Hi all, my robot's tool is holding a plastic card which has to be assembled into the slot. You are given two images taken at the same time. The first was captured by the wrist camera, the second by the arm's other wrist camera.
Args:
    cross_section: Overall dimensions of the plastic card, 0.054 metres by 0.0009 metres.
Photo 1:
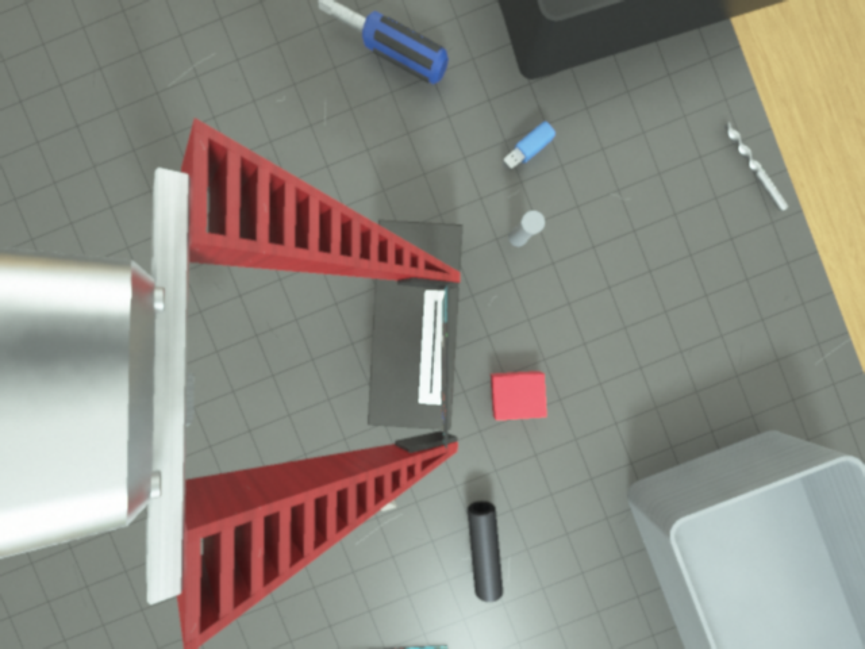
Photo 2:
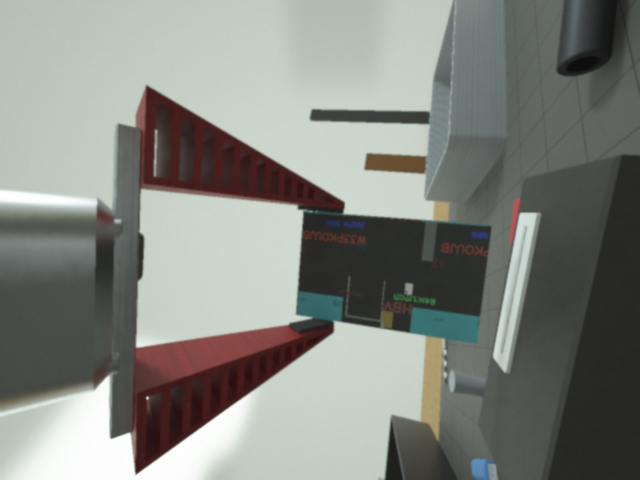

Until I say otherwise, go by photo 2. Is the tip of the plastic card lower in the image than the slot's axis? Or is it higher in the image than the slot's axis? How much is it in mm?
higher, 1.0 mm
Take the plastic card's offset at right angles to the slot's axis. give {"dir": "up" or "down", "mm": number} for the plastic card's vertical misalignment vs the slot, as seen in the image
{"dir": "up", "mm": 1.0}
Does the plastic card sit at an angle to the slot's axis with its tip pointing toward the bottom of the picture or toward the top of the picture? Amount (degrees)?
up, 1.5°
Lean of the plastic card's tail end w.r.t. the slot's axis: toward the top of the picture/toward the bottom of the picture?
down
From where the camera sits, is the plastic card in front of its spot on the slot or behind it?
behind
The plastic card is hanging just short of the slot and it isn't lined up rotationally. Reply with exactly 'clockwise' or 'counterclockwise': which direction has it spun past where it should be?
counterclockwise
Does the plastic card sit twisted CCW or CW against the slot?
It sits twisted 2.5° CCW.
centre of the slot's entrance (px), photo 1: [433, 347]
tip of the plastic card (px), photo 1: [441, 349]
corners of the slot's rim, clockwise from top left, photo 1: [434, 301], [437, 301], [432, 393], [429, 392]
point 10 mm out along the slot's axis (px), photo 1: [433, 348]
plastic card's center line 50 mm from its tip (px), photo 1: [444, 356]
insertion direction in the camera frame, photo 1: [0.01, -0.02, 1.00]
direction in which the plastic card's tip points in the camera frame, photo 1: [0.00, 0.01, 1.00]
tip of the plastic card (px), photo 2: [484, 285]
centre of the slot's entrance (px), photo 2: [512, 291]
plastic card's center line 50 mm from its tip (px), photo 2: [370, 271]
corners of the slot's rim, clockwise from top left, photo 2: [523, 228], [526, 228], [502, 352], [500, 350]
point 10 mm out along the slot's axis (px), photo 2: [486, 287]
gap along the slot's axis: 9.5 mm
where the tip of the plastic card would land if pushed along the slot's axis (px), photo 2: [508, 288]
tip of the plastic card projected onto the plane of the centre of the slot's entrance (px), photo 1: [441, 347]
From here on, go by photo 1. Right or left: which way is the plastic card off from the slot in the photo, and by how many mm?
Right, 4.6 mm
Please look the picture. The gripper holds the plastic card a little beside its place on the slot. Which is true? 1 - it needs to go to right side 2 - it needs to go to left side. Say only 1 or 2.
2
